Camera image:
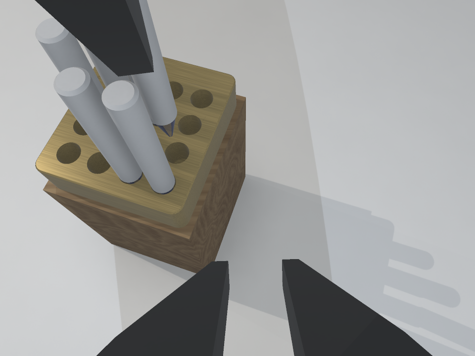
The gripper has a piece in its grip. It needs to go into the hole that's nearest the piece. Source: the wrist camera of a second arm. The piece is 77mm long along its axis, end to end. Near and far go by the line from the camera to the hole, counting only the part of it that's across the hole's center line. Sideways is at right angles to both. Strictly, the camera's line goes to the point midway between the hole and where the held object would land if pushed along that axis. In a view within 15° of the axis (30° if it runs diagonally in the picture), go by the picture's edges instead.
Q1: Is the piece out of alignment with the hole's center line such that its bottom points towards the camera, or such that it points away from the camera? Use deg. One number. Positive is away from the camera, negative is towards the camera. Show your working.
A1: If it were straight, the piece would be seen about 32° from end-on
It's seen about 29° from end-on
Its upper end leans 32 - 29 = 3° towards the camera, so its bottom points away from the camera
So: 3
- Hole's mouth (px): [176, 152]
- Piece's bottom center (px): [170, 134]
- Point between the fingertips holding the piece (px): [134, 46]
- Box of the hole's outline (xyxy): [164, 142, 189, 163]
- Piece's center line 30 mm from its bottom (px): [155, 91]
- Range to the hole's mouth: 16.5 cm
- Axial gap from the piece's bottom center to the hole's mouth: 14.9 mm
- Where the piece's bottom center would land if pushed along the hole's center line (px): [176, 152]
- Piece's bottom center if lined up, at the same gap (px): [170, 135]
